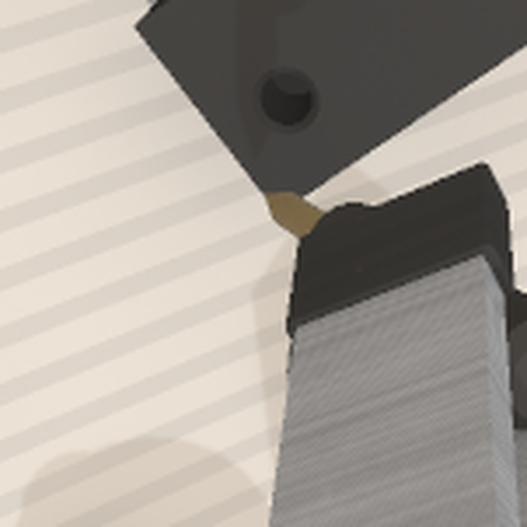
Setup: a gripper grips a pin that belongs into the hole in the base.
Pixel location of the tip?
(267, 196)

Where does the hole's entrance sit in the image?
(286, 101)

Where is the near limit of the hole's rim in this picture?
(293, 75)

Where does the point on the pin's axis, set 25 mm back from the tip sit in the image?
(328, 236)

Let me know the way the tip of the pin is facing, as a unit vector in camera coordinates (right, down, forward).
[-0.47, -0.38, 0.80]

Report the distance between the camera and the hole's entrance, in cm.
22.3 cm

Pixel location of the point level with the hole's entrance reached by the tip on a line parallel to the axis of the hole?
(270, 186)

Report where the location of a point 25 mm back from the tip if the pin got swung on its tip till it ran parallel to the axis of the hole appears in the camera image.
(252, 249)

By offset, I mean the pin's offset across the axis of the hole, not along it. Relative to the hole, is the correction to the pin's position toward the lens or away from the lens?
Toward the lens

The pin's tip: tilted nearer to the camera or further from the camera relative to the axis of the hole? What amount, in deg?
12 deg further

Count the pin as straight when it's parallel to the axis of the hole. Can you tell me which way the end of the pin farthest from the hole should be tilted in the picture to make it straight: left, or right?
Left

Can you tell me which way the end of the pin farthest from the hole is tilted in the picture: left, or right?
Right

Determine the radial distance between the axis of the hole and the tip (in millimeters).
14.9
